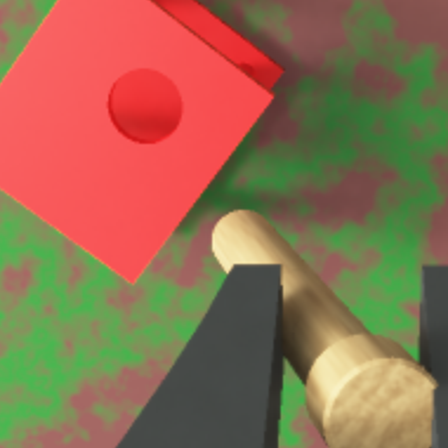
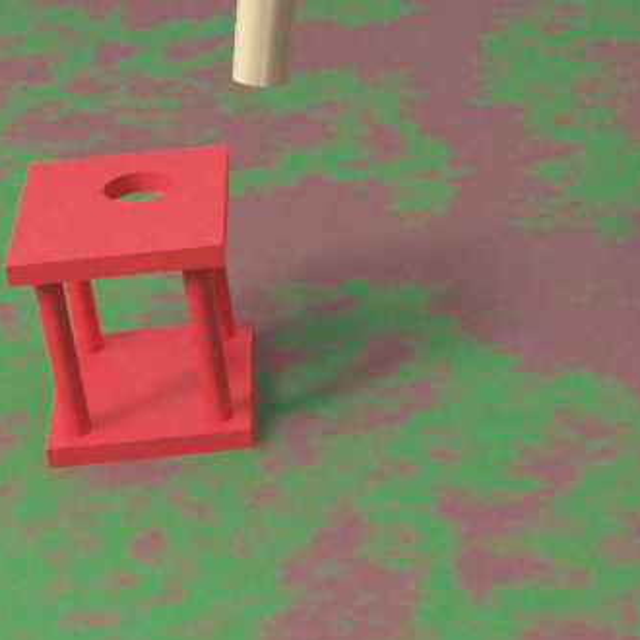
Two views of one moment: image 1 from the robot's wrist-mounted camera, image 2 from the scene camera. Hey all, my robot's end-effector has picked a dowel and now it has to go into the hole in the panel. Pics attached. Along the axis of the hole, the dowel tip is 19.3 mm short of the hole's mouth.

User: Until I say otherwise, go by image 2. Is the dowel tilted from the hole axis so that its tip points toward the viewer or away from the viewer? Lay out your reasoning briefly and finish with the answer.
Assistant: Tip at (261, 79)
10 mm back along its center line: (265, 21)
If it were straight, that would be at (254, 24)
The difference has a component of 2.9 px away from the viewer
At about 2.16 px/mm, that's 2.9 / 2.16 = 1.3 mm
Its tail end leans asin(1.3 / 10) = 7° that way, so its tip points toward the viewer
So: toward
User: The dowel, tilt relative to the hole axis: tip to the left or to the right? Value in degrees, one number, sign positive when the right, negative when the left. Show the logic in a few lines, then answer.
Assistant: Tip at (261, 79)
10 mm back along its center line: (265, 21)
If it were straight, that would be at (254, 24)
The difference has a component of 12.2 px to the right
At about 5.92 px/mm, that's 12.2 / 5.92 = 2.1 mm
Its tail end leans asin(2.1 / 10) = 12° that way, so its tip points to the left
So: -12
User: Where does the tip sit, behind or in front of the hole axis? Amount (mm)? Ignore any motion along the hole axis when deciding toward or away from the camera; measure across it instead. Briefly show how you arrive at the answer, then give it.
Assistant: Tip at (261, 79), hole at (137, 186)
Gap along the axis ≈ 19.3 mm
Pushed straight in, it lands at (274, 182)
Its miss has a component of 14.7 px toward the viewer
Scale that way ≈ 2.4 px/mm
Offset = 14.7 / 2.4 = 6.1 mm
So: 6.1 mm in front
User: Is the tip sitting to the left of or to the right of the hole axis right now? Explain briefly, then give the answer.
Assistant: Tip at (261, 79), hole at (137, 186)
Gap along the axis ≈ 19.3 mm
Pushed straight in, it lands at (274, 182)
Its miss has a component of 136.5 px to the right
Scale that way ≈ 5.65 px/mm
Offset = 136.5 / 5.65 = 24.2 mm
So: right
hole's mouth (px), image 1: (145, 106)
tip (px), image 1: (243, 240)
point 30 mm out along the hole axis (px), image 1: (116, 135)
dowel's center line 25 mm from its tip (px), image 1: (274, 279)
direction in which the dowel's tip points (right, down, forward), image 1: [-0.25, -0.31, 0.92]
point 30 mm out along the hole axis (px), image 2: (109, 26)
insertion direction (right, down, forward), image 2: [0.08, 0.83, 0.55]
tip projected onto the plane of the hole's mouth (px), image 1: (251, 214)
